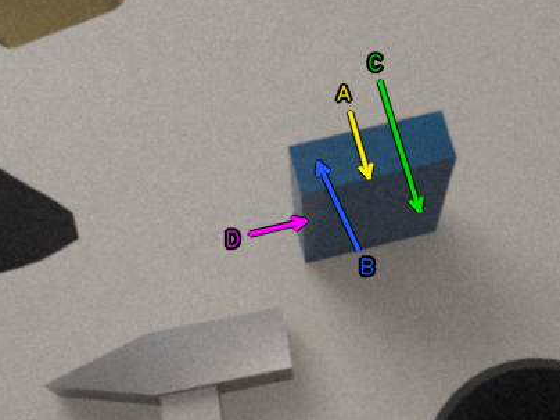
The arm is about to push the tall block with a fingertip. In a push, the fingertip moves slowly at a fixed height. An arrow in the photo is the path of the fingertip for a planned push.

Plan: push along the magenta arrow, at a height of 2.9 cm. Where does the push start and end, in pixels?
From (250, 234) to (304, 220)

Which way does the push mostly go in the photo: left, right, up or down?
right

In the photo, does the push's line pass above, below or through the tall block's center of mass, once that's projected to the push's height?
Through it

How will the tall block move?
It slides along with almost no turn.
